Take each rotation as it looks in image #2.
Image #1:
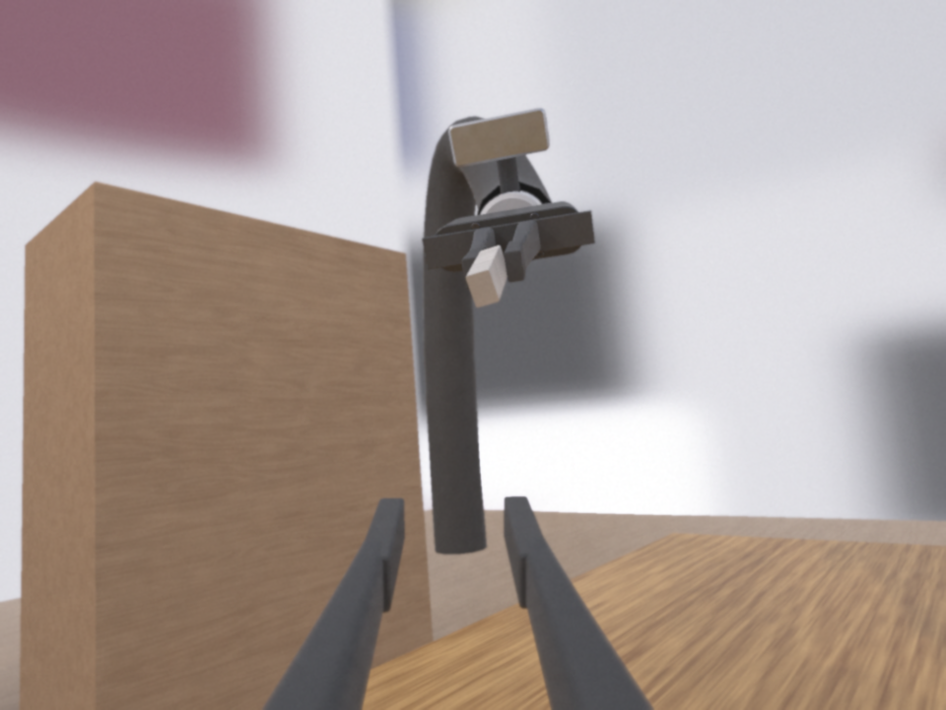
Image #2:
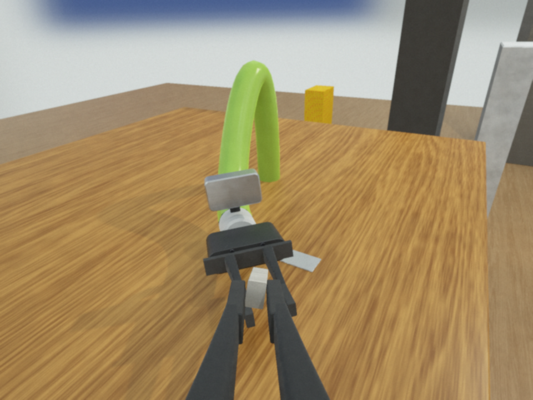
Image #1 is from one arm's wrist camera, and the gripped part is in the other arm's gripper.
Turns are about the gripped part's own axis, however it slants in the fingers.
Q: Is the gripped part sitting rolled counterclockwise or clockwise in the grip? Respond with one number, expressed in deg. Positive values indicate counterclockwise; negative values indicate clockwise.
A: -9

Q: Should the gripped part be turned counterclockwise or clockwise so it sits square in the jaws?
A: counterclockwise

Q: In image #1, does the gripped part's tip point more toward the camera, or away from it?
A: toward
